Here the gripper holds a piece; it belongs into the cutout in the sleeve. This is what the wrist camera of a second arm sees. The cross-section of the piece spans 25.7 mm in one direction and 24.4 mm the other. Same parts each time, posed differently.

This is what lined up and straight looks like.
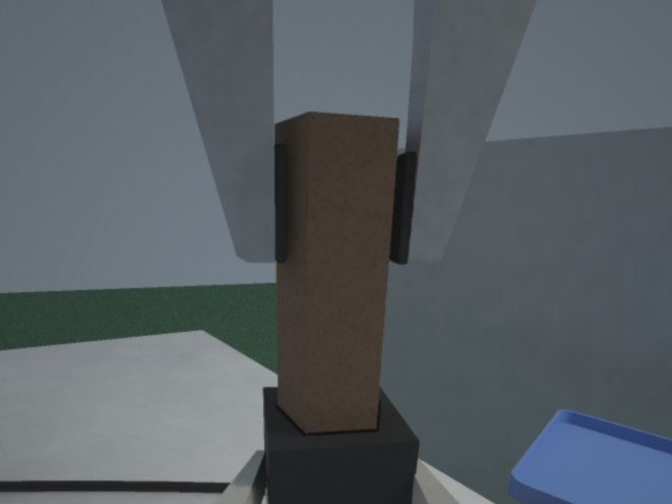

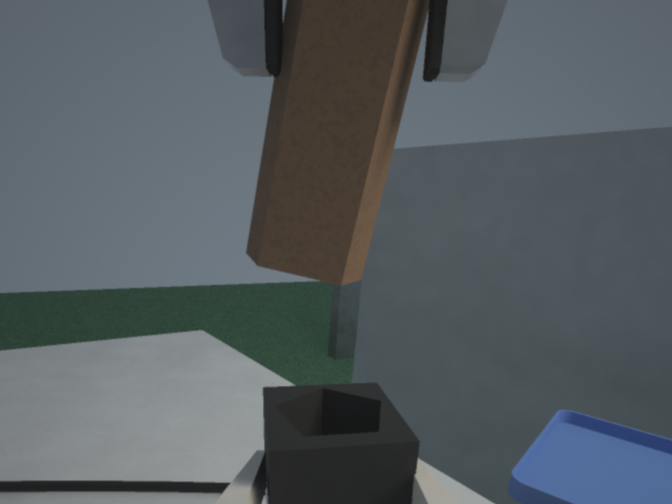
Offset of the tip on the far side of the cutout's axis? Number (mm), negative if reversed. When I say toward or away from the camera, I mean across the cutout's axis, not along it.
-2.4
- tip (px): [303, 268]

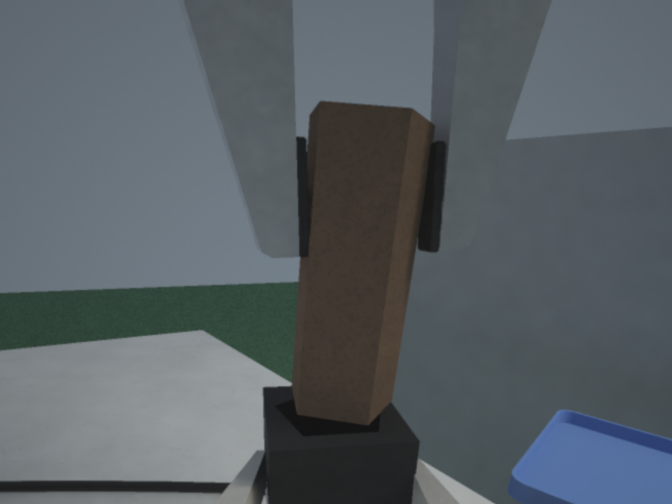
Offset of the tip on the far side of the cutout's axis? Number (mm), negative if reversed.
1.5
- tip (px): [339, 399]

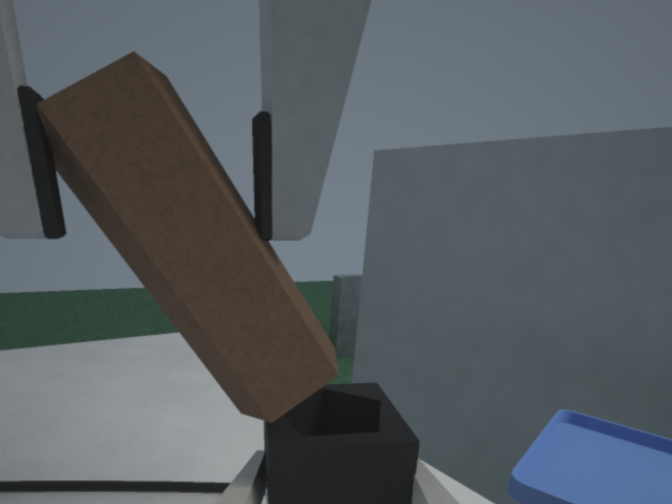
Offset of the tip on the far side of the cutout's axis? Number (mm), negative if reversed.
-8.0
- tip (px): [292, 384]

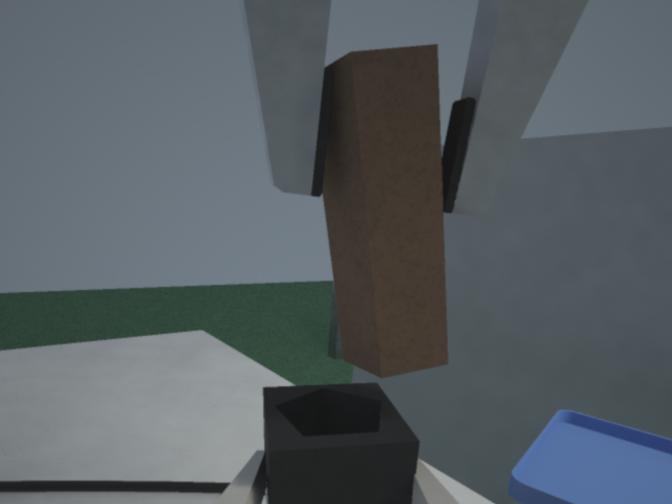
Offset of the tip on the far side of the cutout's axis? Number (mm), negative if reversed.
7.8
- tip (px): [398, 355]
